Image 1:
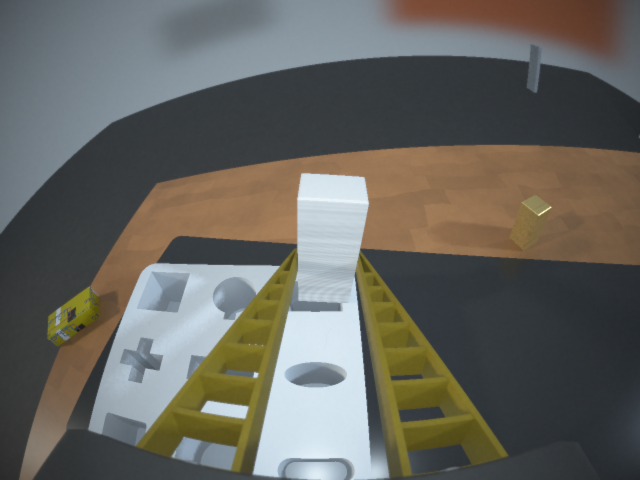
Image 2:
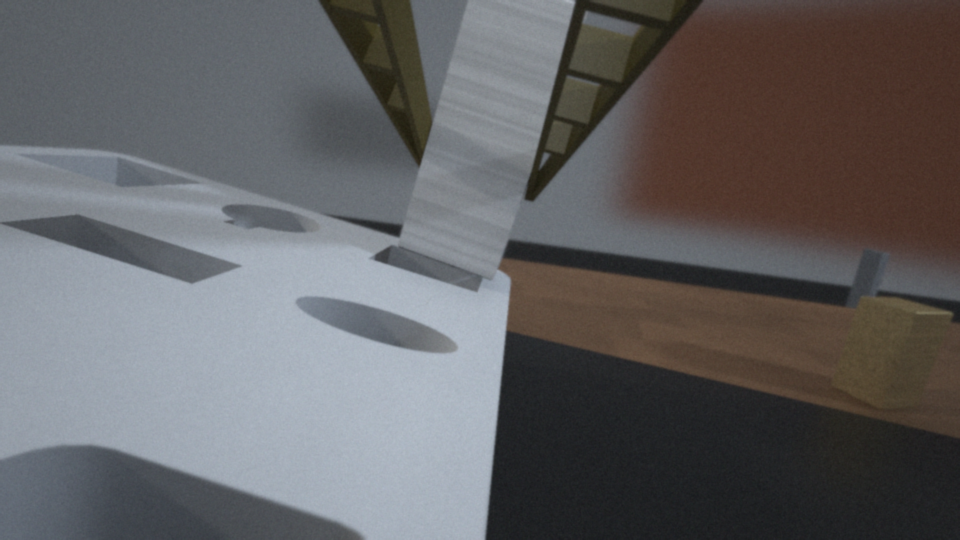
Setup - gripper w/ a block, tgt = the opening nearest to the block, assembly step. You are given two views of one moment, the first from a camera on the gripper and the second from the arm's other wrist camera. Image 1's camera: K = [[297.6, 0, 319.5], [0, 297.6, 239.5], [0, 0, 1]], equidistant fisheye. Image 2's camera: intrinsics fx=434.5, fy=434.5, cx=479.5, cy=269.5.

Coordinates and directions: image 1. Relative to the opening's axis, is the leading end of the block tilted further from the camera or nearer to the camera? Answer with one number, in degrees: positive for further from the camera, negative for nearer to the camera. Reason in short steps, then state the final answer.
If it were straight, the block would be seen about 36° from end-on
It's seen about 36° from end-on
Its back end leans 36 - 36 = 0°
Answer: 0
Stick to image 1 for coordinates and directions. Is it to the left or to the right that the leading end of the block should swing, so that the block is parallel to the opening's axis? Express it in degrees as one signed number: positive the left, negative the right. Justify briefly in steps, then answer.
Leading end at [323, 289]
50 mm back along its center line: [330, 221]
If it were straight, that would be at [326, 221]
The difference has a component of 4.0 px to the right
At about 2.27 px/mm, that's 4.0 / 2.27 = 1.8 mm
Its back end leans asin(1.8 / 50) = 2° that way, so its leading end points to the left
Answer: -2
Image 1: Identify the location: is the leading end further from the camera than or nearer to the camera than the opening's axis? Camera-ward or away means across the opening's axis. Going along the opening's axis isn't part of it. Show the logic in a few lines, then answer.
Image 1: leading end at [323, 289], opening at [315, 295]
Image 2: leading end at [451, 258], opening at [430, 266]
Let g be the gap along the axis, d the offset away from image 1's camera, and s the offset to the right in image 1
s ≈ 4.6 mm
In image 1 it looks 3.8 mm out along the axis: 0.57 g + 0.82 d - 0.02 s = 3.8
In image 2 it looks 3.8 mm out along the axis: 0.96 g + 0.26 d - 0.04 s = 3.8
Solving: g = 3.5 mm, d = 2.3 mm
Answer: Further
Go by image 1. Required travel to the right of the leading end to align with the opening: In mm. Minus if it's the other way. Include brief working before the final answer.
Leading end at [323, 289], opening at [315, 295]
Gap along the axis ≈ 3.5 mm
Pushed straight in, it lands at [323, 292]
Its miss has a component of 8.1 px to the right
Scale that way ≈ 1.76 px/mm
Offset = 8.1 / 1.76 = 4.6 mm
Answer: -4.6
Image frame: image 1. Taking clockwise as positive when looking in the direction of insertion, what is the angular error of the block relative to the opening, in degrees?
2°
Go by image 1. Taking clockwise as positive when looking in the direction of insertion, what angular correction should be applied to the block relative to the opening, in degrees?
-2°
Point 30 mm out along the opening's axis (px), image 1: [315, 260]
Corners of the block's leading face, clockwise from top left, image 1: [302, 275], [346, 278], [347, 302], [299, 300]
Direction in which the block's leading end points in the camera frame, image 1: [-0.05, 0.71, 0.70]
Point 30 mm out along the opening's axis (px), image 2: [459, 162]
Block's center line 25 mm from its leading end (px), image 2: [478, 173]
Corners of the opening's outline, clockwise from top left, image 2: [368, 258], [391, 244], [484, 273], [477, 292]
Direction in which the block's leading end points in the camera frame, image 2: [-0.31, 0.92, 0.24]
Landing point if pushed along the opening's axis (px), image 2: [447, 269]
